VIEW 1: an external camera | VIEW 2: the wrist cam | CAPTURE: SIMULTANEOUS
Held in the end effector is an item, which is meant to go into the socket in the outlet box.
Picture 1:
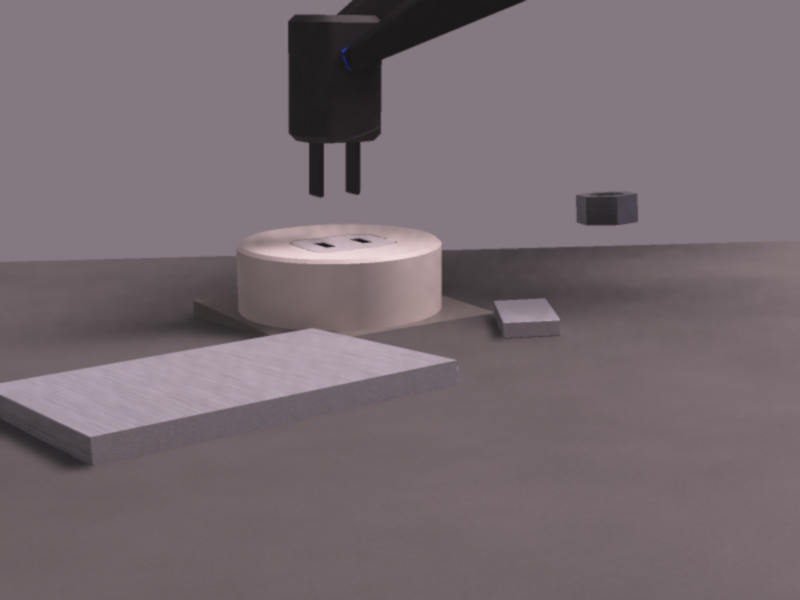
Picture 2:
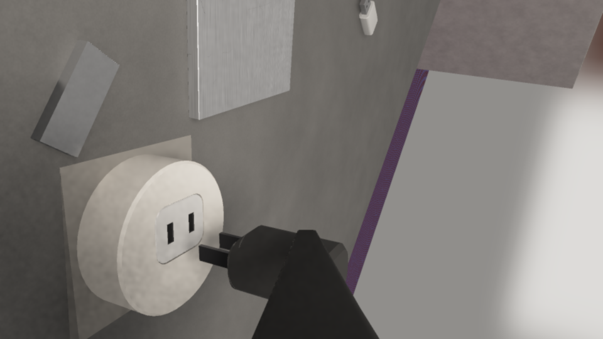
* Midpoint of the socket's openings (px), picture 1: (343, 242)
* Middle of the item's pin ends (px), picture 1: (334, 195)
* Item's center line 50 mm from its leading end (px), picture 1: (335, 26)
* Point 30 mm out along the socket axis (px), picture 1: (341, 143)
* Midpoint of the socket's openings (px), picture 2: (181, 227)
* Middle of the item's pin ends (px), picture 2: (209, 245)
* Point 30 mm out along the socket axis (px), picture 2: (244, 243)
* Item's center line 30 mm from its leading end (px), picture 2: (276, 263)
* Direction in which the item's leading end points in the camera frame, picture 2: [-0.89, -0.14, 0.43]
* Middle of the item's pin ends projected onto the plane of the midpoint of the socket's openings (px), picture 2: (181, 238)
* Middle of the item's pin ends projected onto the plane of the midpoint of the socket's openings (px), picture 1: (335, 240)
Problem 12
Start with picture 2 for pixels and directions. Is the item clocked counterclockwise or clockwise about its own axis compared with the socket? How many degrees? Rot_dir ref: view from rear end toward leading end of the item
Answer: Counterclockwise, 1 deg
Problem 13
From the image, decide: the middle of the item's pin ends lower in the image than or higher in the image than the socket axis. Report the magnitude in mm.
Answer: Lower, 4 mm
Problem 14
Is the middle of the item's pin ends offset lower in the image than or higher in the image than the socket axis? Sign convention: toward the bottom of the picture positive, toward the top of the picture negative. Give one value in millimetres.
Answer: 4
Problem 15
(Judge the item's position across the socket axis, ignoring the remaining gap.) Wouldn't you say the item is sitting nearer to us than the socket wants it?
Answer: No
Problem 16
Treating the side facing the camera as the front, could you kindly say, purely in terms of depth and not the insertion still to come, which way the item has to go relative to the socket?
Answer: Toward the front
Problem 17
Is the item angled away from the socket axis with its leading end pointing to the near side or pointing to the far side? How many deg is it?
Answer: Far side, 1 deg
